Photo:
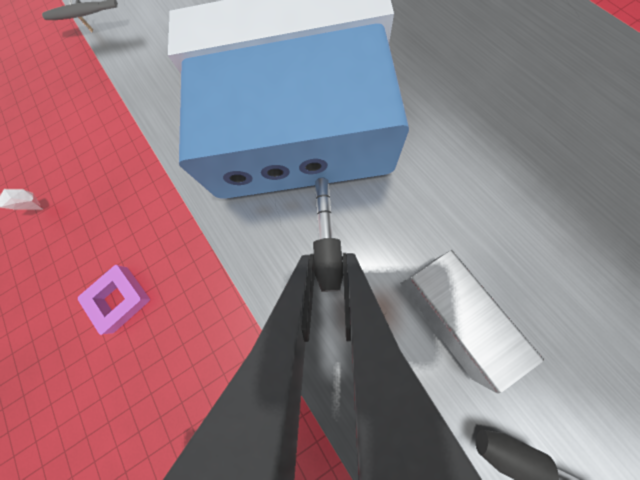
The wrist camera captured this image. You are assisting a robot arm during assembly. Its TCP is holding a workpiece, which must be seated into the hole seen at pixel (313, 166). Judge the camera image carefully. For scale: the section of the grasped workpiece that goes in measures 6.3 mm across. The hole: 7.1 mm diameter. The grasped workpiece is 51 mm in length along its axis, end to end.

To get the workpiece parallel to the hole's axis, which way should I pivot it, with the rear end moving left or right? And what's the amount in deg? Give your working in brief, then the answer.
Tip at (321, 179)
50 mm back along its center line: (330, 288)
If it were straight, that would be at (335, 287)
The difference has a component of 5.1 px left
At about 2.4 px/mm, that's 5.1 / 2.4 = 2.1 mm
Its rear end leans asin(2.1 / 50) = 2° that way, so its tip points right
Final answer: Right, 2°
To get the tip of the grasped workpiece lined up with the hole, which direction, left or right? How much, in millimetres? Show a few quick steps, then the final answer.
Tip at (321, 179), hole at (313, 166)
Gap along the axis ≈ 1.4 mm
Pushed straight in, it lands at (321, 176)
Its miss has a component of 6.4 px right
Scale that way ≈ 2.23 px/mm
Offset = 6.4 / 2.23 = 2.9 mm
Final answer: Left, 2.9 mm
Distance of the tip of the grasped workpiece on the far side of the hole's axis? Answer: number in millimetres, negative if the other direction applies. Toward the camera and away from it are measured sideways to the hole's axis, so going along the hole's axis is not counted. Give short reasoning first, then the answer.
Tip at (321, 179), hole at (313, 166)
Gap along the axis ≈ 1.4 mm
Pushed straight in, it lands at (321, 176)
Its miss has a component of 11.1 px away from the camera
Scale that way ≈ 1.13 px/mm
Offset = 11.1 / 1.13 = 9.8 mm
Final answer: 9.8
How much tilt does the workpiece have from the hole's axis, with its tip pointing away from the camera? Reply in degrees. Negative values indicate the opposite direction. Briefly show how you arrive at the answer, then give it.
If it were straight, the workpiece would be seen about 62° from end-on
It's seen about 62° from end-on
Its rear end leans 62 - 62 = 0°
Final answer: 0
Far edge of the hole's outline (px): (314, 171)
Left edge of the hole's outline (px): (305, 167)
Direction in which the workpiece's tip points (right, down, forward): [-0.07, -0.96, 0.26]
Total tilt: 2°
